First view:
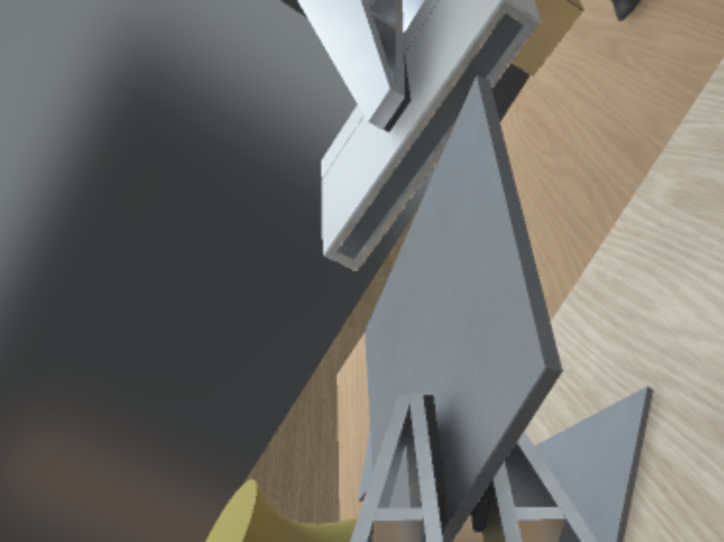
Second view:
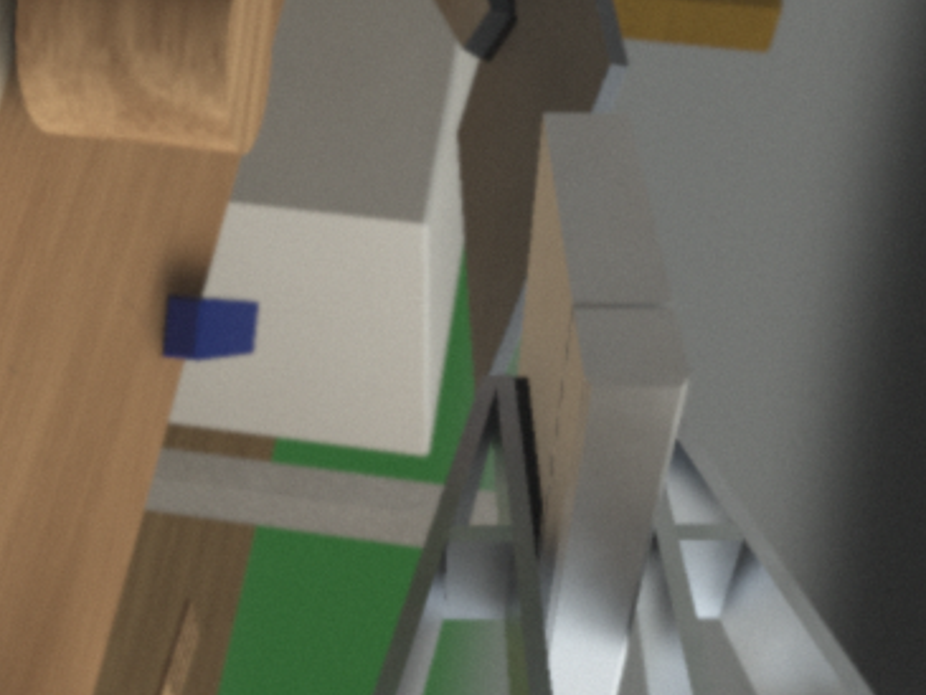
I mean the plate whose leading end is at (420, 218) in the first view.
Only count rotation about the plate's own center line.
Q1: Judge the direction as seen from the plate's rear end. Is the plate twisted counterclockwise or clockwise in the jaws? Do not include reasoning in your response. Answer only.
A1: clockwise

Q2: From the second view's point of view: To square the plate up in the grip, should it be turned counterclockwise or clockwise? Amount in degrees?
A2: clockwise, 17 degrees

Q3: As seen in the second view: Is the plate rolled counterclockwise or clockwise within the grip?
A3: counterclockwise

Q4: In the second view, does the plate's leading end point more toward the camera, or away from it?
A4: toward
